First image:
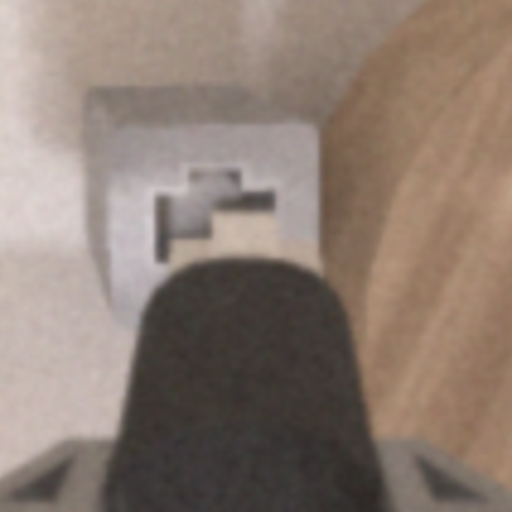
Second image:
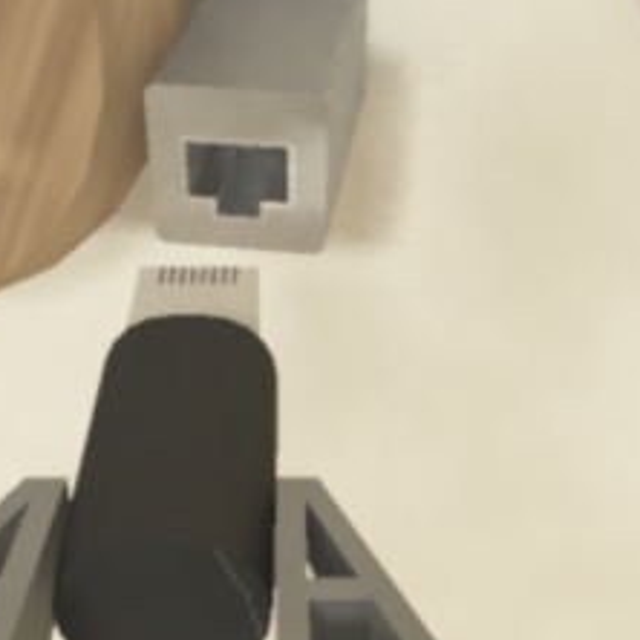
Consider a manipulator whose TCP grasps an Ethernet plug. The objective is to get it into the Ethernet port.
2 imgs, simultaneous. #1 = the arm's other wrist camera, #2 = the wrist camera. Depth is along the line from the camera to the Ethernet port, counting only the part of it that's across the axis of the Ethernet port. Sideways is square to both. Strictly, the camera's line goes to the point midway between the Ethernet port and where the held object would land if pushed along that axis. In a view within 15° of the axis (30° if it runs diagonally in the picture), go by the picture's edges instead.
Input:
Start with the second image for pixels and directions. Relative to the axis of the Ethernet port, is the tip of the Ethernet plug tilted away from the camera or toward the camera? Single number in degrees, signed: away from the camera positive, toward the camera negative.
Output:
+8
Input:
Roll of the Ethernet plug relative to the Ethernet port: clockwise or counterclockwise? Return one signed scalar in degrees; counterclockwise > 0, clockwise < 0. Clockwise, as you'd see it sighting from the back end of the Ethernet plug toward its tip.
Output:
0
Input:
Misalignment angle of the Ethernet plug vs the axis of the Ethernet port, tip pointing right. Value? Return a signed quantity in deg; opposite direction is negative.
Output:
-7
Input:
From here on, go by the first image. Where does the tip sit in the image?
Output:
(244, 277)
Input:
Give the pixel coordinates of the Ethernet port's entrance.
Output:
(215, 226)
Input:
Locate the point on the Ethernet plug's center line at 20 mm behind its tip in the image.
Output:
(244, 362)
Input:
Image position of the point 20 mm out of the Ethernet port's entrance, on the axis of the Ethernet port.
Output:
(248, 268)
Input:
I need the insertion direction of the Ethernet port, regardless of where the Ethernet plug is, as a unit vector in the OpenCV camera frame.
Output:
[-0.16, -0.25, 0.95]
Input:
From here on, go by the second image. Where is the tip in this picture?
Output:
(200, 295)
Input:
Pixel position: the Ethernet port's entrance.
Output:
(237, 172)
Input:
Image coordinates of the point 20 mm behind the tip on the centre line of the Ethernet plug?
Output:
(187, 405)
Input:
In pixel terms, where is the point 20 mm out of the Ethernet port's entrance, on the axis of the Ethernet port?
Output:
(200, 260)
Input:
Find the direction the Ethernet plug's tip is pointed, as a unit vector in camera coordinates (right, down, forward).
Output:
[0.00, -0.56, 0.83]
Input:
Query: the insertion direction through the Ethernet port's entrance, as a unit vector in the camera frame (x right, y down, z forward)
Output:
[0.16, -0.62, 0.77]
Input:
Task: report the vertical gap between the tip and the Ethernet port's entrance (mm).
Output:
25.7 mm
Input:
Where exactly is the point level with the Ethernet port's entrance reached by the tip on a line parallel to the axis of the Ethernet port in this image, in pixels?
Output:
(248, 177)
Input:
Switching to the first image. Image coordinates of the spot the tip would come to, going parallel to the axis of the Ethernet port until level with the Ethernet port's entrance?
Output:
(202, 221)
